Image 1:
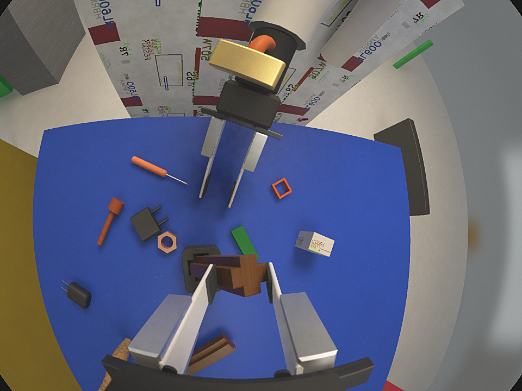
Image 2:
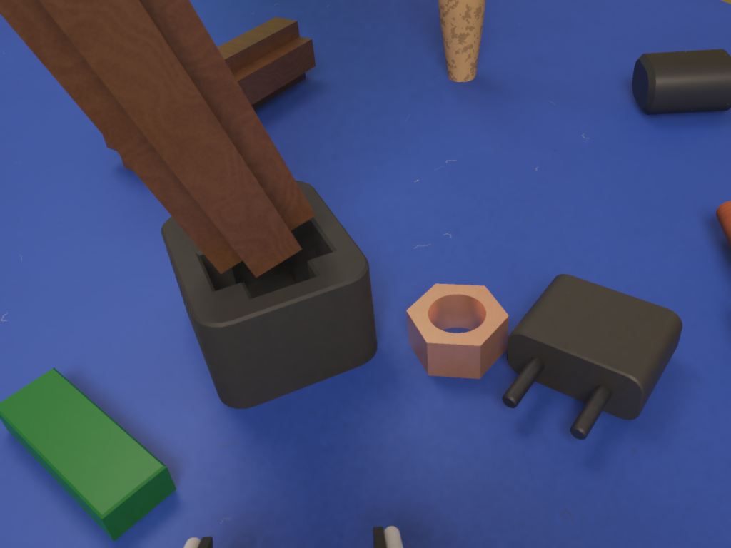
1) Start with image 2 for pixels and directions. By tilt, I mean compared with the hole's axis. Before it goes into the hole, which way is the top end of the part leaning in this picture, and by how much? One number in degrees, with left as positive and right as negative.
16°
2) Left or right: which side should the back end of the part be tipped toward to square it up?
Right
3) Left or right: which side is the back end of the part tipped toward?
Left
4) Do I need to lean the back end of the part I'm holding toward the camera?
No.
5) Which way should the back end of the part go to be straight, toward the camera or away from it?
Away from the camera, by 12°.
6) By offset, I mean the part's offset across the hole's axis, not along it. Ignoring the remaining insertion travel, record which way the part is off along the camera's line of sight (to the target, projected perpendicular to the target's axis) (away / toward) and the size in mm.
Toward, 0.9 mm
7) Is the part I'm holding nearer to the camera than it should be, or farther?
It's nearer than it should be.
